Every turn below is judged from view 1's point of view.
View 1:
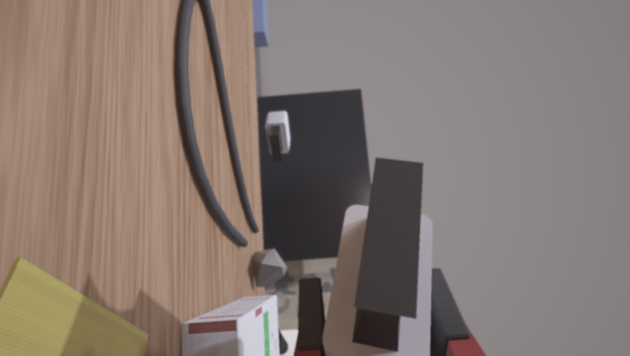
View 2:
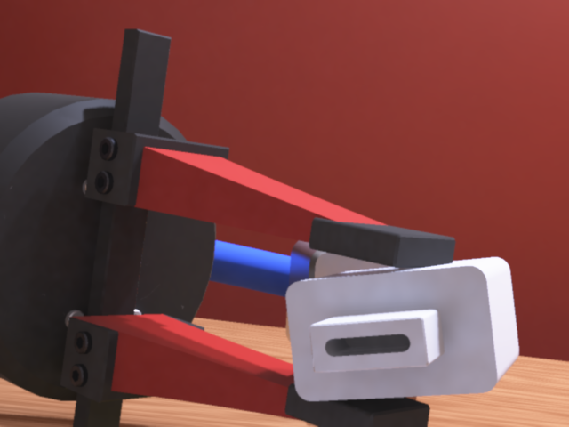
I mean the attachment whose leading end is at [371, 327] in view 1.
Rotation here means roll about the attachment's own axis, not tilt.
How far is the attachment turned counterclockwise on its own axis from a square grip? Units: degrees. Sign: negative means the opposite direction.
-15
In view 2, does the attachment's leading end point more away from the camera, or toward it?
Toward
